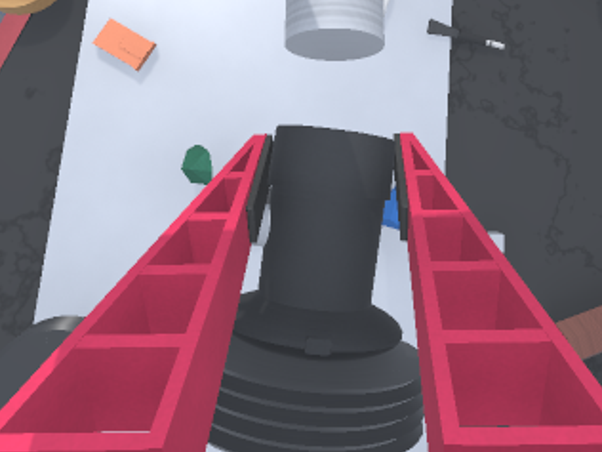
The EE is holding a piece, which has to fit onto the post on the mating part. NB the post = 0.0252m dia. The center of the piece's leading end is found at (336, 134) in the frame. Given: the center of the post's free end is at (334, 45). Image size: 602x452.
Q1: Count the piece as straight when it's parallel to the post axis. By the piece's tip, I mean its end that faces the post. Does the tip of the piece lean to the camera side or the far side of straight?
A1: It leans to the camera side, by 6°.

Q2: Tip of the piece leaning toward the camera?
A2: Yes

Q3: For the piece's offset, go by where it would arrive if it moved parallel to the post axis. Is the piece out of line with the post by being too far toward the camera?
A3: No

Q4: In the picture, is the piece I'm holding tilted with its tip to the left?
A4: No
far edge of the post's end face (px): (334, 60)
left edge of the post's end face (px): (284, 45)
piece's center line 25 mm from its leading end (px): (322, 234)
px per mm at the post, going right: 4.0
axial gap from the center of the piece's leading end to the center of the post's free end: 20.2 mm
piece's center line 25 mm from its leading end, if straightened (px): (336, 235)
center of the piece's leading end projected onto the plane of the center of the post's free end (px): (336, 60)
